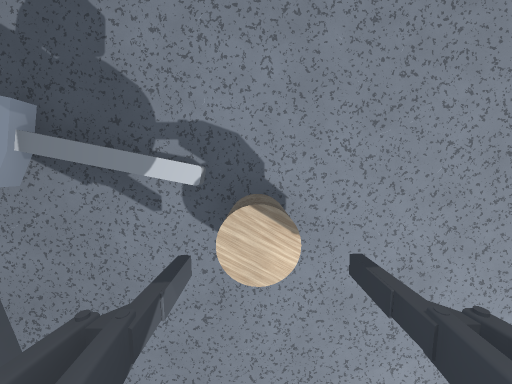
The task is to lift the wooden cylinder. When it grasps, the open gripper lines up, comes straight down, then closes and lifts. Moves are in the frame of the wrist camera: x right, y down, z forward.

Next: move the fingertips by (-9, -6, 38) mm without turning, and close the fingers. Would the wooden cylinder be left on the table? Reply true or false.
false

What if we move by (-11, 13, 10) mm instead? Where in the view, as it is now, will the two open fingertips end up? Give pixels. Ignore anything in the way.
(180, 278) and (327, 276)

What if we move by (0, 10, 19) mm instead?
(199, 269) and (337, 268)

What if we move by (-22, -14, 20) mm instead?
(171, 238) and (309, 237)

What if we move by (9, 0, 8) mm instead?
(207, 261) and (356, 259)

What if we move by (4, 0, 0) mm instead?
(198, 265) and (355, 263)

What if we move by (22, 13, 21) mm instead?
(228, 272) and (365, 271)

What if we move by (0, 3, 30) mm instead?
(203, 255) and (331, 254)

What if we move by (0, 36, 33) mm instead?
(204, 293) and (330, 292)
